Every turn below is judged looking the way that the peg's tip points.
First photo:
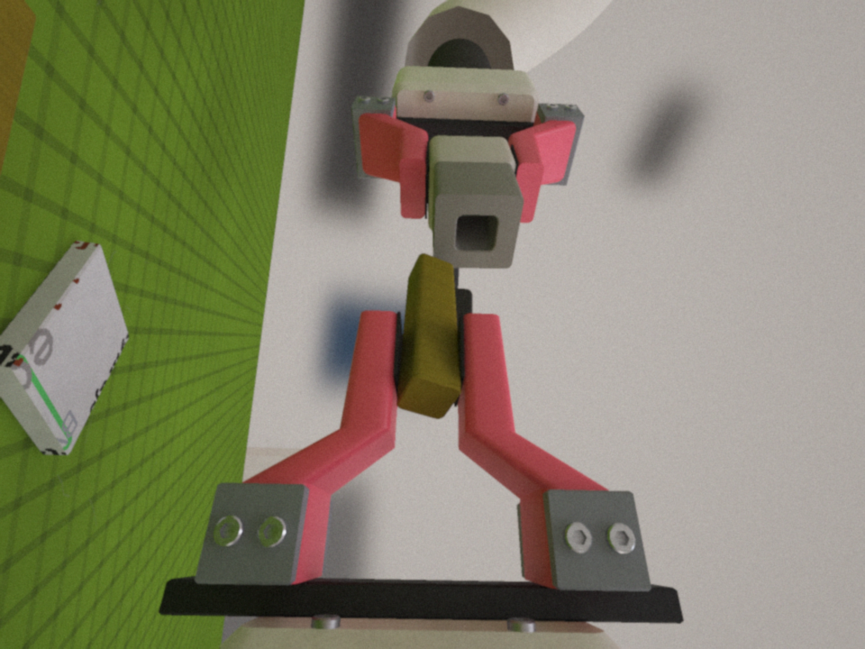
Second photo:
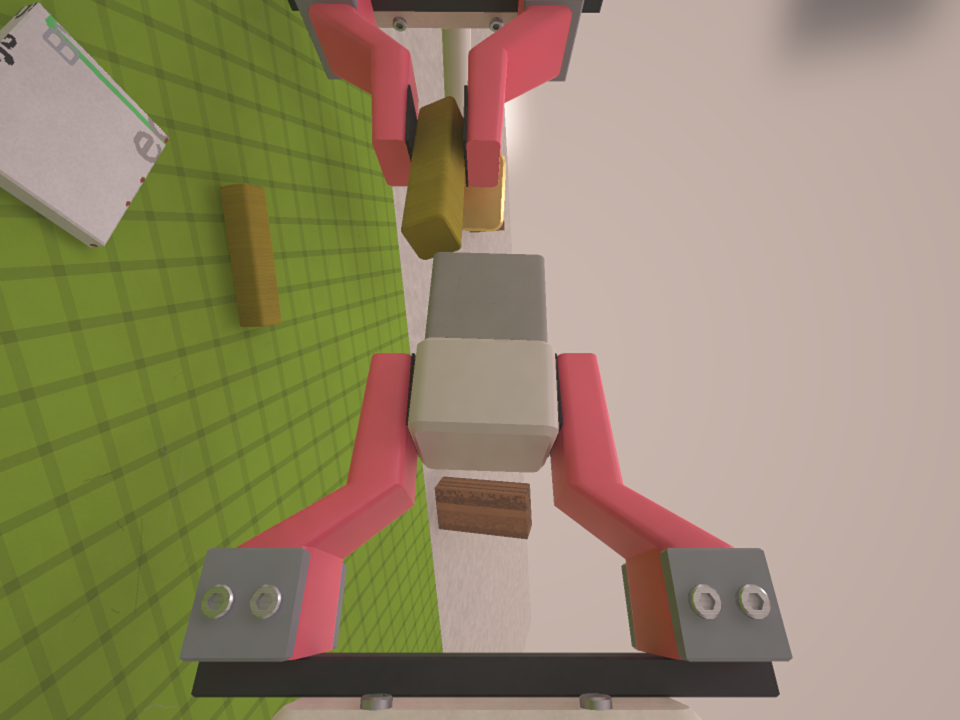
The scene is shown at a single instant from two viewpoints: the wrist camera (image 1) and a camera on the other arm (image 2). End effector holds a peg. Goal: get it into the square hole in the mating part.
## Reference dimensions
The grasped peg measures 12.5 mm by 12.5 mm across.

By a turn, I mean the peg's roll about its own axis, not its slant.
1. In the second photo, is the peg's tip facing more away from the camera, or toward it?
toward
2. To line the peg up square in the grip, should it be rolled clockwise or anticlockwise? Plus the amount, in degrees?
anticlockwise, 22.0°
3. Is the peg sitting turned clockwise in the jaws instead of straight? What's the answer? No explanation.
yes
